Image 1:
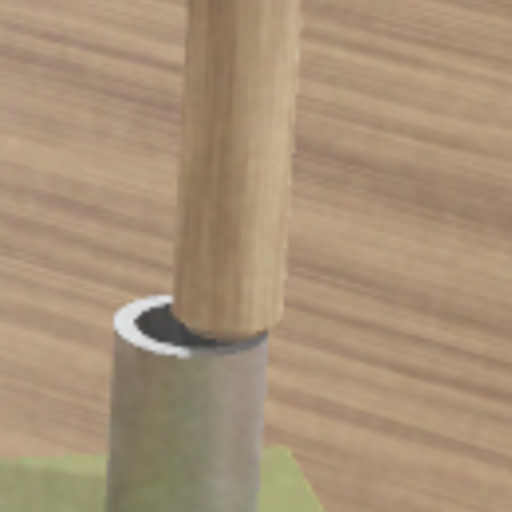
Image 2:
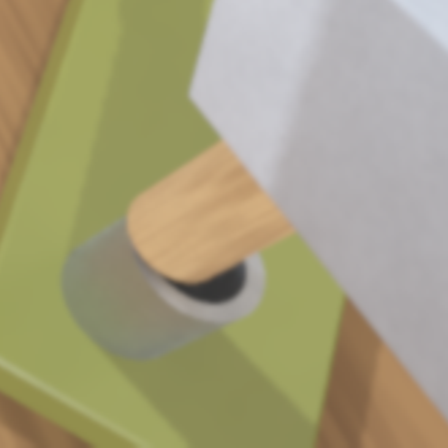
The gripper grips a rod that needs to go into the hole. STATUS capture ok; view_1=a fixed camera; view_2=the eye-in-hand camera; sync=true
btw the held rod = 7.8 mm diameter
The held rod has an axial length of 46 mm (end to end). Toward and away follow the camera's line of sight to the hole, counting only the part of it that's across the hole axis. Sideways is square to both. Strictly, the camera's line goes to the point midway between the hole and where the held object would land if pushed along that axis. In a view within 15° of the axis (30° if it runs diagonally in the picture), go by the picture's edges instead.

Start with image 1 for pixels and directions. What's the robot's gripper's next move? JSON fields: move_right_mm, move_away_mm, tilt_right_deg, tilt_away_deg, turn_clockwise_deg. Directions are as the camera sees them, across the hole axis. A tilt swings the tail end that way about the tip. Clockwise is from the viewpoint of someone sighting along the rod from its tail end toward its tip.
{"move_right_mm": -2.4, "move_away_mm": -0.3, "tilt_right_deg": 0, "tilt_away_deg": 0, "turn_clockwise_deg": 0}
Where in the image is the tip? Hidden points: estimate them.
(225, 323)
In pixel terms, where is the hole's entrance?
(191, 325)
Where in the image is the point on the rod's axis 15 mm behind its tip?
(237, 122)
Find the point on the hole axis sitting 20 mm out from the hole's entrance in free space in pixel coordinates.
(206, 55)
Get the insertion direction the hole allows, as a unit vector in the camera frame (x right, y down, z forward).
[-0.04, 0.96, 0.26]
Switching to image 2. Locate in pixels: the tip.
(170, 238)
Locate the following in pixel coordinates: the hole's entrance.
(197, 256)
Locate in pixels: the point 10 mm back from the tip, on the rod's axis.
(226, 204)
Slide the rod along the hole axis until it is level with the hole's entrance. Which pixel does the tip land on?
(169, 238)
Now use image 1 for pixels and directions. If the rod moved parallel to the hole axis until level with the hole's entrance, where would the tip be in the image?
(225, 325)
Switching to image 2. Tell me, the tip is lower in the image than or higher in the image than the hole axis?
higher
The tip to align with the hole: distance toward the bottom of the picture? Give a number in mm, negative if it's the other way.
2.2
